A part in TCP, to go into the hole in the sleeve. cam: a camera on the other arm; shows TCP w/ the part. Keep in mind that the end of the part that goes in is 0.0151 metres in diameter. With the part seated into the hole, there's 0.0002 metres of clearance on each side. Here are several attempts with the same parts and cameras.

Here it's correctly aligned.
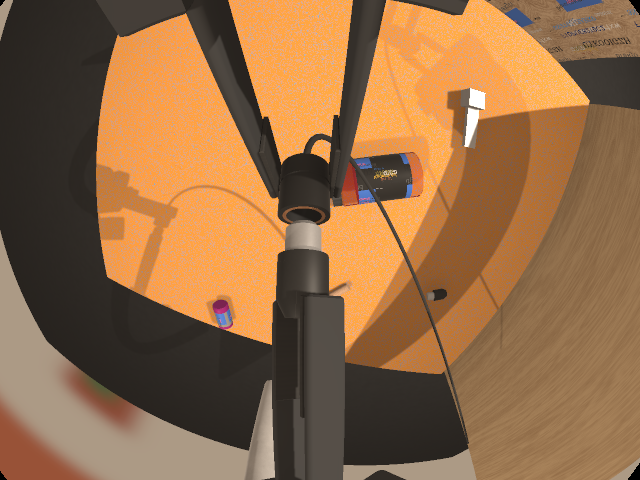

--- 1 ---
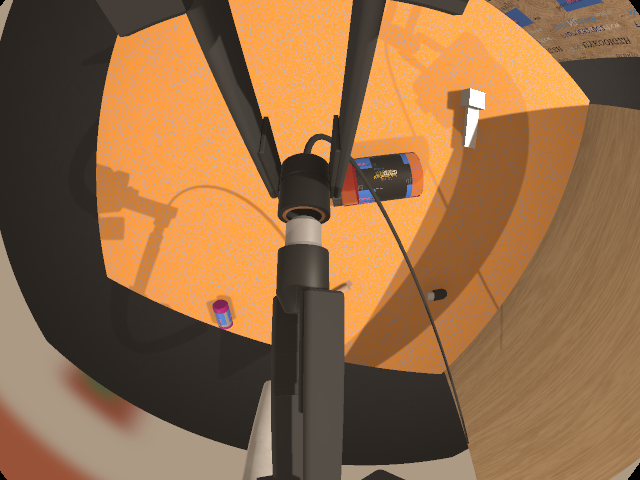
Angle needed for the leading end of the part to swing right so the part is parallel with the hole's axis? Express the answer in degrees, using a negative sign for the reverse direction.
0.1
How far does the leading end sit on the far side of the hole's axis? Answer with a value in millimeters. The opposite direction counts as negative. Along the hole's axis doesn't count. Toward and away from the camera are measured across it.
0
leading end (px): [303, 220]
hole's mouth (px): [303, 216]

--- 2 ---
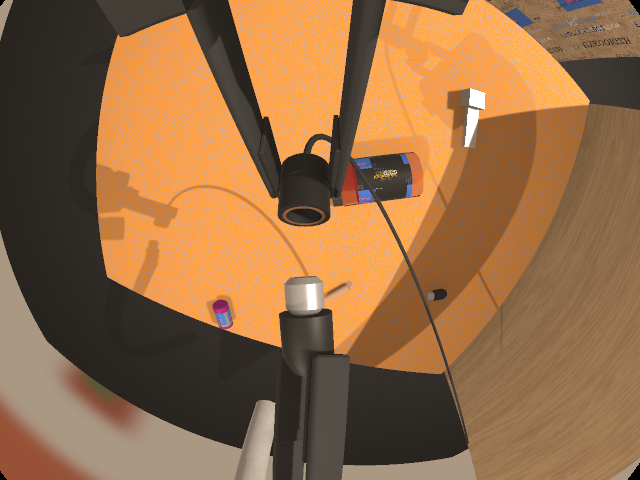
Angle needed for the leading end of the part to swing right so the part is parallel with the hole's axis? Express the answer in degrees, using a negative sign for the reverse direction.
4.2
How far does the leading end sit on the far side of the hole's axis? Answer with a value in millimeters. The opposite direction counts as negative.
-2
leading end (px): [303, 277]
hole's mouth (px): [303, 216]

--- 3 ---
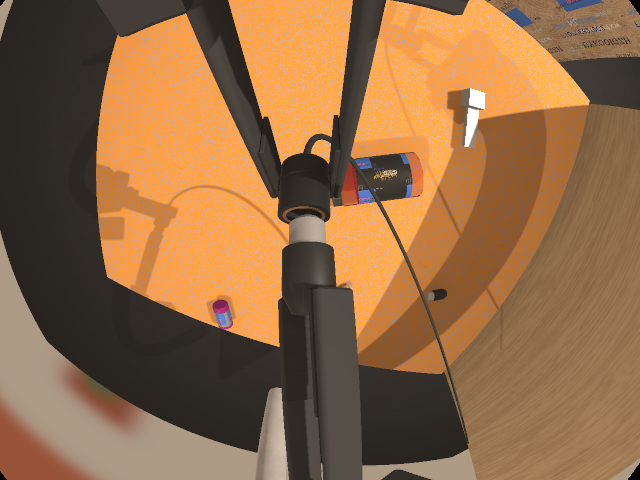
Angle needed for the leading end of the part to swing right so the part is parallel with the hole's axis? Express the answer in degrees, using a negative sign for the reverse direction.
2.1
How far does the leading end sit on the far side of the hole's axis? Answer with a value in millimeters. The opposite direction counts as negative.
-1
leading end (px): [307, 220]
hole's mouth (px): [303, 216]

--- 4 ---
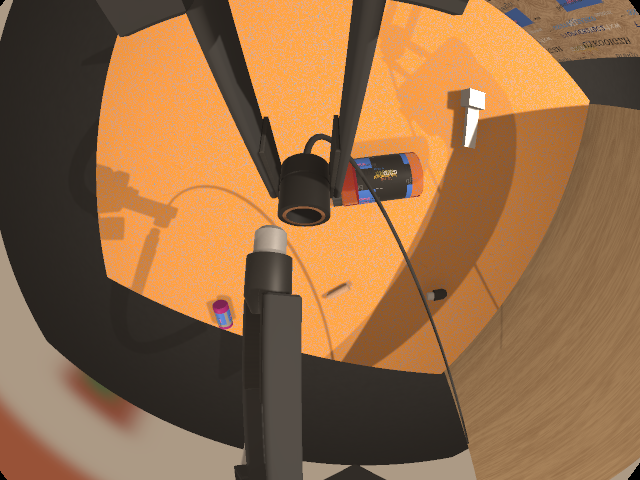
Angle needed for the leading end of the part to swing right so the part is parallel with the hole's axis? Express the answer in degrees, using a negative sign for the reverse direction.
0.1
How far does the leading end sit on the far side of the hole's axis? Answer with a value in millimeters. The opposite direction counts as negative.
11
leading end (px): [271, 229]
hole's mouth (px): [303, 216]

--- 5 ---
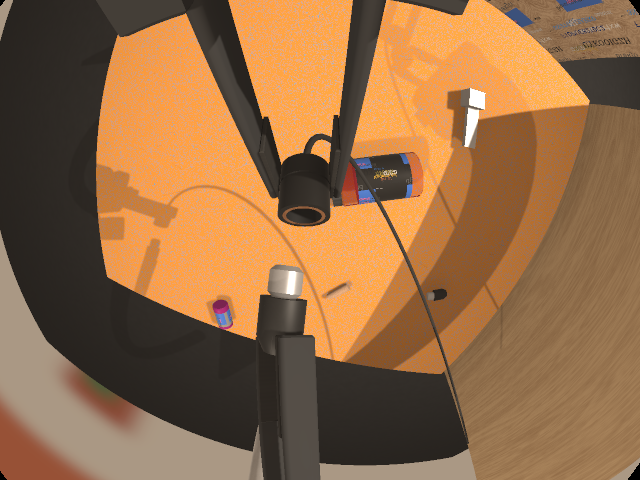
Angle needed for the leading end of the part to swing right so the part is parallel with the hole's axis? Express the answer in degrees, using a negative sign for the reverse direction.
-5.4
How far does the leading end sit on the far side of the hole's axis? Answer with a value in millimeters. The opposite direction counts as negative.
10
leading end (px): [287, 266]
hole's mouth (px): [303, 216]

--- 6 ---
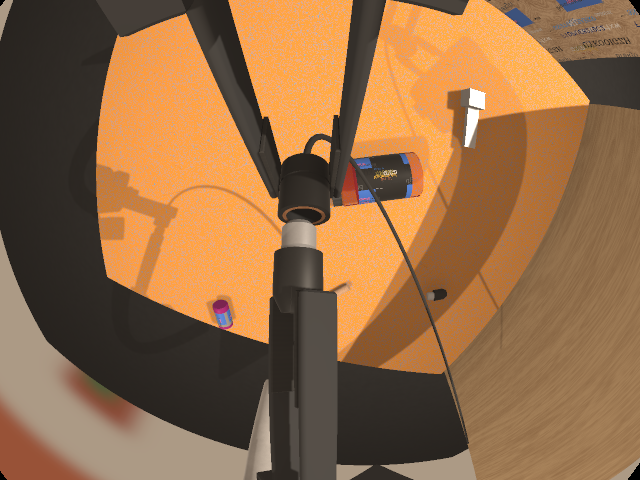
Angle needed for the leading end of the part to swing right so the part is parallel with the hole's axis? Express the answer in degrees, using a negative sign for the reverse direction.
0.0
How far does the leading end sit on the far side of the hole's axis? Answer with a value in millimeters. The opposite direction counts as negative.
4
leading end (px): [299, 224]
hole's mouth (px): [303, 216]

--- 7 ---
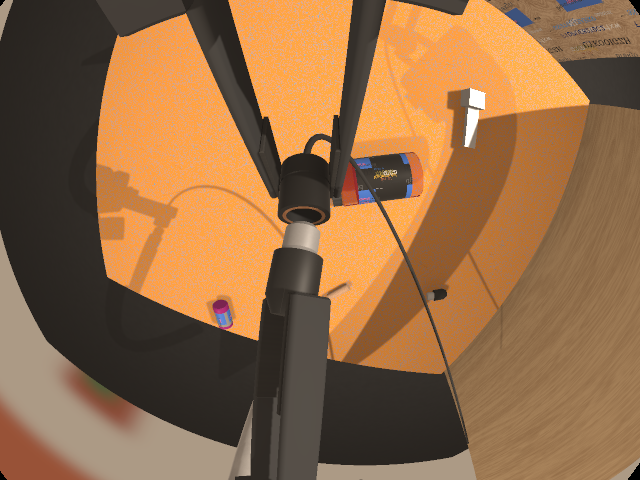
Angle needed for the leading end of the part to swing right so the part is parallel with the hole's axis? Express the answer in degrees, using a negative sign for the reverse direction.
-8.6
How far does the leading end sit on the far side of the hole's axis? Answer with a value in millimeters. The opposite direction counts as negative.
2
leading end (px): [304, 226]
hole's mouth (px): [303, 216]
